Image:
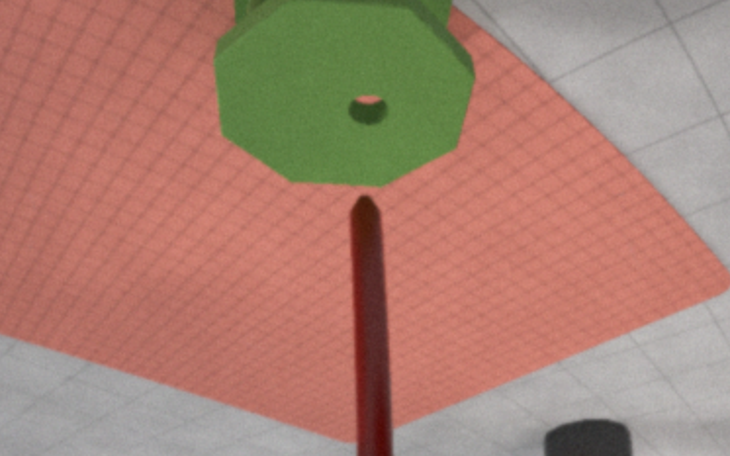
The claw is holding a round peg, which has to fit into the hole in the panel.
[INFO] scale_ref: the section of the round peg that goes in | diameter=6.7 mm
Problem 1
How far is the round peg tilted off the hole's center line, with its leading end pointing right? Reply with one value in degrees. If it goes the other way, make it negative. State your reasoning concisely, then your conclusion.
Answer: Leading end at x=364, y=198
50 mm back along its center line: x=374, y=433
If it were straight, that would be at x=364, y=421
The difference has a component of 10.3 px right
At about 5.71 px/mm, that's 10.3 / 5.71 = 1.8 mm
Its back end leans asin(1.8 / 50) = 2° that way, so its leading end points left
=> -2
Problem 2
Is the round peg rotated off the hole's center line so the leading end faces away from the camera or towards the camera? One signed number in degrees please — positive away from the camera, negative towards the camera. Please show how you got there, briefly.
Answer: Leading end at x=364, y=198
50 mm back along its center line: x=374, y=433
If it were straight, that would be at x=364, y=421
The difference has a component of 14.1 px away from the camera
At about 2.22 px/mm, that's 14.1 / 2.22 = 6.4 mm
Its back end leans asin(6.4 / 50) = 7° that way, so its leading end points towards the camera
=> -7
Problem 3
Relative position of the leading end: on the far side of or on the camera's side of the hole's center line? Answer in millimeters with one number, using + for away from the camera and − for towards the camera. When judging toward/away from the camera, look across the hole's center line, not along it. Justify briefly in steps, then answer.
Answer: Leading end at x=364, y=198, hole at x=368, y=110
Gap along the axis ≈ 17.5 mm
Pushed straight in, it lands at x=363, y=140
Its miss has a component of 29.7 px away from the camera
Scale that way ≈ 3.32 px/mm
Offset = 29.7 / 3.32 = 8.9 mm
=> 8.9
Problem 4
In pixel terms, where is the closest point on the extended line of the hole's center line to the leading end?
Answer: x=370, y=168
